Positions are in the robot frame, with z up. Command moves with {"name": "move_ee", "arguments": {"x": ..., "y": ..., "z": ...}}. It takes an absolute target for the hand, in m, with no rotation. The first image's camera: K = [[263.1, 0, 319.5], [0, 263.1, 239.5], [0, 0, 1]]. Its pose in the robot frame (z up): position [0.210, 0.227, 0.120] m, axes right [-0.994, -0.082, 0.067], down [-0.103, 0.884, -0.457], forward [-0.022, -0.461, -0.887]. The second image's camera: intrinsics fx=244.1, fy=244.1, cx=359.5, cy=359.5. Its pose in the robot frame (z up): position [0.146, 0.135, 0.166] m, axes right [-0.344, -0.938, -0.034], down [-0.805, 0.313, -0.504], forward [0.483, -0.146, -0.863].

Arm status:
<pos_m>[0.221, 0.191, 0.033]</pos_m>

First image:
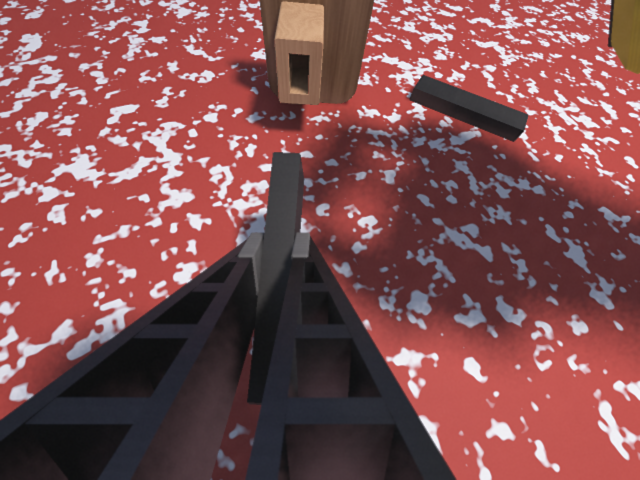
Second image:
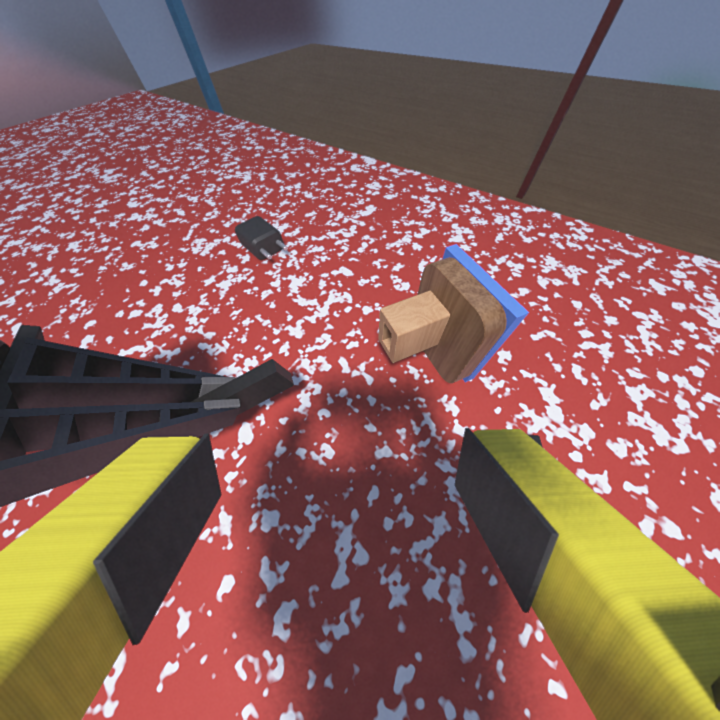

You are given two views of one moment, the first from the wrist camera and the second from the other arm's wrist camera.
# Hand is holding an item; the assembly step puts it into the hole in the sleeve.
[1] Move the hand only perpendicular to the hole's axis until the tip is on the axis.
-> {"name": "move_ee", "arguments": {"x": 0.221, "y": 0.191, "z": 0.028}}
